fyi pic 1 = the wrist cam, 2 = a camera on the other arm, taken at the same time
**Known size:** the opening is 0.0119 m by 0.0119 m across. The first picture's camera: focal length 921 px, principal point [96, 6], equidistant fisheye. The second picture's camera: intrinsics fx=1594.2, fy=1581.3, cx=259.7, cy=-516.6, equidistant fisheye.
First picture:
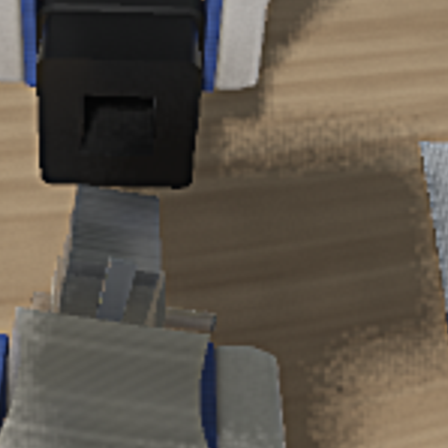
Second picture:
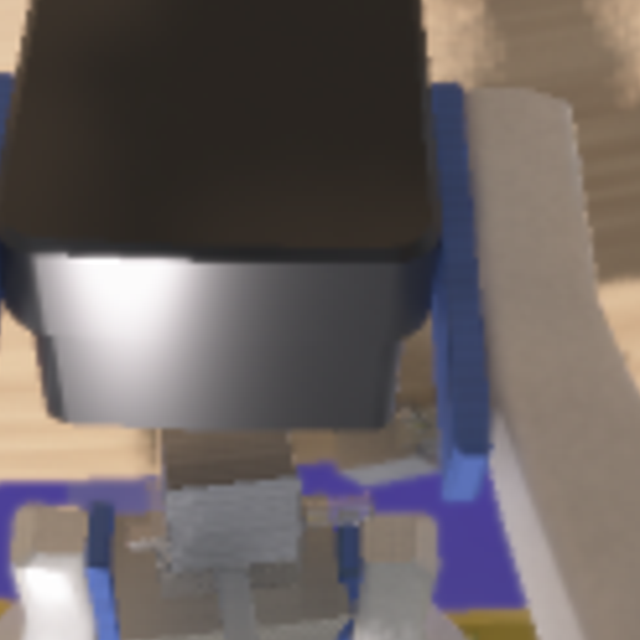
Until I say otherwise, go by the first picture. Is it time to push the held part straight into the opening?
Not yet. Twist the held part 9° counterclockwise, as seen from its rear end. Then slide it straight in.
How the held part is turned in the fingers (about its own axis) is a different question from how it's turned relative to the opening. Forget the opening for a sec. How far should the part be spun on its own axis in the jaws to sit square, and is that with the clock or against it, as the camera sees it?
9 degrees against the clock
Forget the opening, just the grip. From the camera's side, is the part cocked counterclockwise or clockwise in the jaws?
clockwise
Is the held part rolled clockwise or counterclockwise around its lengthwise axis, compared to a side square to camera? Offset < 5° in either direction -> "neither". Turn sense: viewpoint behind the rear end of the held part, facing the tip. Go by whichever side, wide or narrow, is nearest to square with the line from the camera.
clockwise
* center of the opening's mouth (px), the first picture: [117, 126]
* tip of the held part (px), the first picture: [111, 219]
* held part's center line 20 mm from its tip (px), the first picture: [105, 324]
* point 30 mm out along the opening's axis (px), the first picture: [109, 261]
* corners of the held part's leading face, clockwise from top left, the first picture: [79, 183], [157, 196], [141, 252], [67, 241]
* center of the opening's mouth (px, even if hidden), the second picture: [223, 295]
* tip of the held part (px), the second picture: [224, 433]
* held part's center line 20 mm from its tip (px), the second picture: [226, 538]
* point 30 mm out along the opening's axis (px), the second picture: [225, 478]
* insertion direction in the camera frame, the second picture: [0.01, -0.91, -0.42]
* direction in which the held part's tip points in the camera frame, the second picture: [0.01, -0.92, -0.39]
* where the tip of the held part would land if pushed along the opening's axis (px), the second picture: [222, 295]
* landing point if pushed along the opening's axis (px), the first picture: [116, 126]
